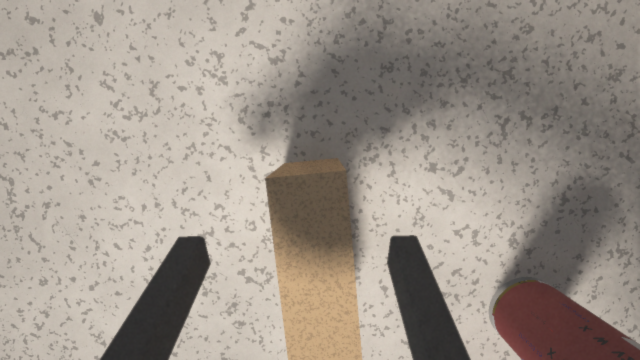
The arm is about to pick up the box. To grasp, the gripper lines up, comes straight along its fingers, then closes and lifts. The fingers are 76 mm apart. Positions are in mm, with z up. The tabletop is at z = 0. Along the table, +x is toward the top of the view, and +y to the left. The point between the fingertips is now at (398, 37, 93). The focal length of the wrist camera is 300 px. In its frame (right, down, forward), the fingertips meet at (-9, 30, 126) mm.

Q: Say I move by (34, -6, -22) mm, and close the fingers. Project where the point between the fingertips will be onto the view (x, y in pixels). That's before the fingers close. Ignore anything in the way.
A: (312, 166)

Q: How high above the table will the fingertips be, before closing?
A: 70 mm

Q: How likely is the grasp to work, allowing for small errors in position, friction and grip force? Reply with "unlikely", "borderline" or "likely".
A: likely

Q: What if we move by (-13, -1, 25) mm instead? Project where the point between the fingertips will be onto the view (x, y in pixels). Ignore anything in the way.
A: (294, 315)

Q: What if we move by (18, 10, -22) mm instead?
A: (281, 198)

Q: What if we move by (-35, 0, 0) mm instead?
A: (298, 327)
